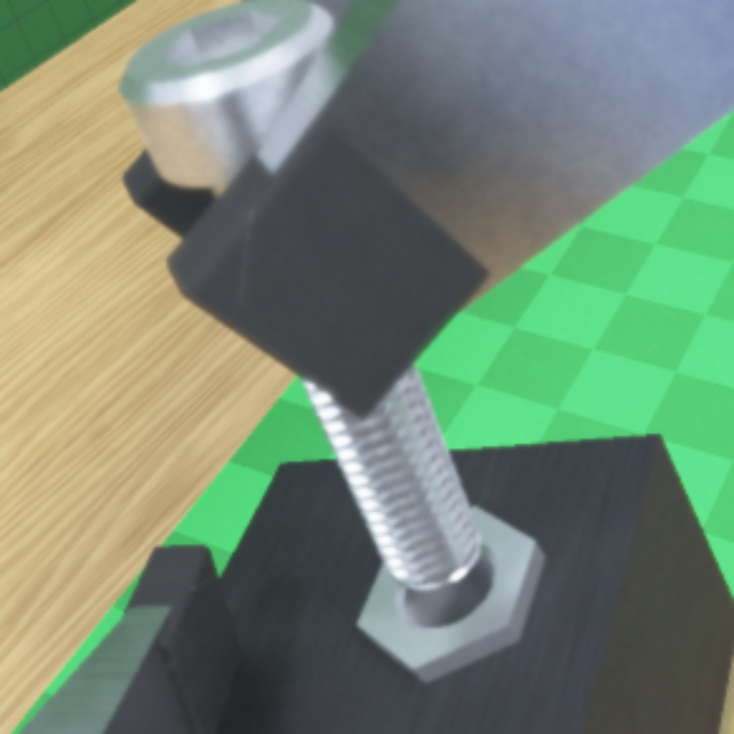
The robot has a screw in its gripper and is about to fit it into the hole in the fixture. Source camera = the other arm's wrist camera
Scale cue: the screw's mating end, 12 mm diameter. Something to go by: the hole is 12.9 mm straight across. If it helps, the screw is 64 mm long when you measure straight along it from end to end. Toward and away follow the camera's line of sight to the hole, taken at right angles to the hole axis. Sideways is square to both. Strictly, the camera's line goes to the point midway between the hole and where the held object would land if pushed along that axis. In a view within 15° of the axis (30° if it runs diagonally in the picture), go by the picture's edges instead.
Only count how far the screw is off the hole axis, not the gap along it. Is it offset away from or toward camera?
Toward
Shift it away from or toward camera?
Away
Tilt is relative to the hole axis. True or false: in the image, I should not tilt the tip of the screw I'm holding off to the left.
True
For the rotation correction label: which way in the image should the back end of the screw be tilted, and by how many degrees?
Left, 10°
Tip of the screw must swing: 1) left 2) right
2
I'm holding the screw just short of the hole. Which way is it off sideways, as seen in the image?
Right.
